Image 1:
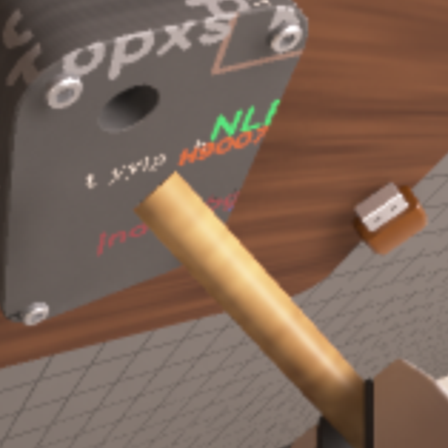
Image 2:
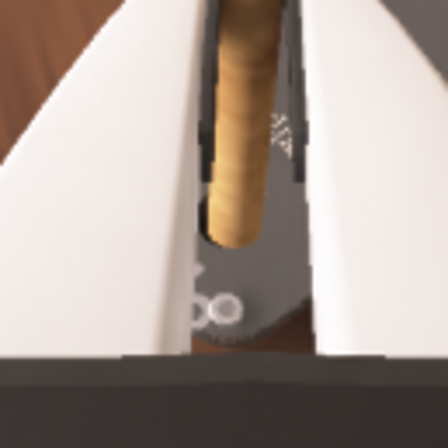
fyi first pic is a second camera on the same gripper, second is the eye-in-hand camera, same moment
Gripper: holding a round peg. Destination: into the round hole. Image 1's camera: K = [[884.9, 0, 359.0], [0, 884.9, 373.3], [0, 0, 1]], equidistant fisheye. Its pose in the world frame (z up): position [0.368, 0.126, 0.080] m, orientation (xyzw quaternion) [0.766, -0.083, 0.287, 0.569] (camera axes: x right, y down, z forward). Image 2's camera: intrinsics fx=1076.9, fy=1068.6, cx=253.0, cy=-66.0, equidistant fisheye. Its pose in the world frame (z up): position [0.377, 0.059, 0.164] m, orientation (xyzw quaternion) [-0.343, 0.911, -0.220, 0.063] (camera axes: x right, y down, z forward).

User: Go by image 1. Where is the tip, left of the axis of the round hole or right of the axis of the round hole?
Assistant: Left
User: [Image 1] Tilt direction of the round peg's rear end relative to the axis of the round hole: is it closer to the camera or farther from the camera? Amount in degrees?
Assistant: 30° farther
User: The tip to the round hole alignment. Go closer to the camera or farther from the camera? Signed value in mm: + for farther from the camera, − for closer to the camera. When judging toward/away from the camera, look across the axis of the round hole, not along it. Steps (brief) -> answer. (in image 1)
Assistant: Tip at (154, 190), round hole at (129, 109)
Gap along the axis ≈ 13.5 mm
Pushed straight in, it lands at (104, 107)
Its miss has a component of 14.3 px closer to the camera
Scale that way ≈ 4.44 px/mm
Offset = 14.3 / 4.44 = 3.2 mm
=> +3.2
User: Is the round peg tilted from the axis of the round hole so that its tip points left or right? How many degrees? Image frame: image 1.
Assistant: 11° left
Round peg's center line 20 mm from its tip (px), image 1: (268, 316)
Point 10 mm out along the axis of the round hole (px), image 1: (165, 168)
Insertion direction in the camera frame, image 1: [-0.53, -0.82, 0.19]
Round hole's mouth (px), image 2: (226, 217)
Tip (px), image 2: (234, 228)
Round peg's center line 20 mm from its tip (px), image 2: (243, 109)
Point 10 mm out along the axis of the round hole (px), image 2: (227, 202)
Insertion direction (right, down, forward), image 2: [-0.03, 0.44, 0.90]
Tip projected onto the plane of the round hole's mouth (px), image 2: (232, 246)
